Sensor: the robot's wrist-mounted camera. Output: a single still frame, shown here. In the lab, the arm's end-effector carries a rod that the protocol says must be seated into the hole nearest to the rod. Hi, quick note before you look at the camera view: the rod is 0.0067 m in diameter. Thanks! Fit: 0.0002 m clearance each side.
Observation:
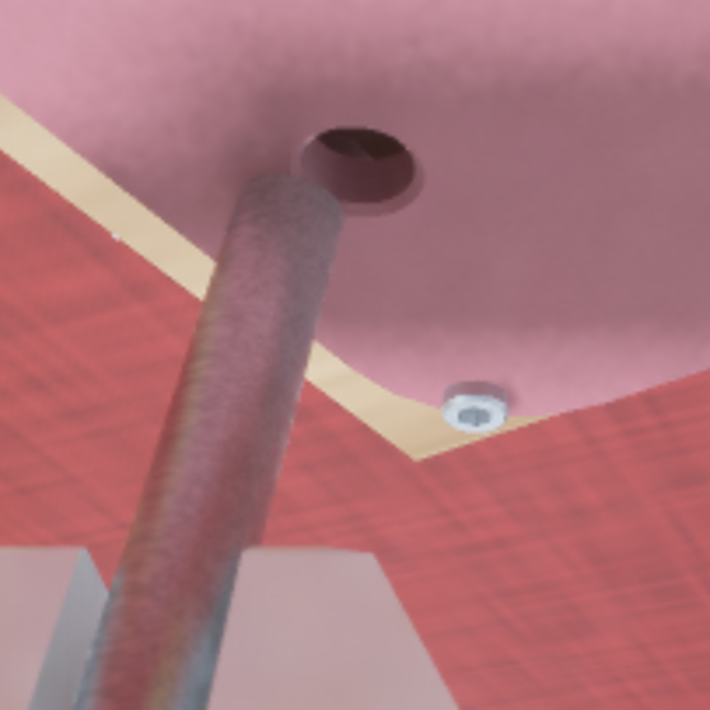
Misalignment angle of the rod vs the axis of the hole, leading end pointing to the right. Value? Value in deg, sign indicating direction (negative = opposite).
6
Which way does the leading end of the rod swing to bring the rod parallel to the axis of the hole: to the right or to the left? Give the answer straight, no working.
Left
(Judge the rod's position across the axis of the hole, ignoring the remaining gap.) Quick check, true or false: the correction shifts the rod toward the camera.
True
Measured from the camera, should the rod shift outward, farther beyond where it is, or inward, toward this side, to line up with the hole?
Inward
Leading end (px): [290, 210]
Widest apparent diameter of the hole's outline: 115 px
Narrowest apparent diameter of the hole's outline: 76 px
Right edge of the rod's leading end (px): [344, 221]
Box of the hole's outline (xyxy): [300, 134, 414, 210]
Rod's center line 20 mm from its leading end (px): [208, 496]
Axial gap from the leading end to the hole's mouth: 0.002 m
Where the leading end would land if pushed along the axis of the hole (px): [293, 188]
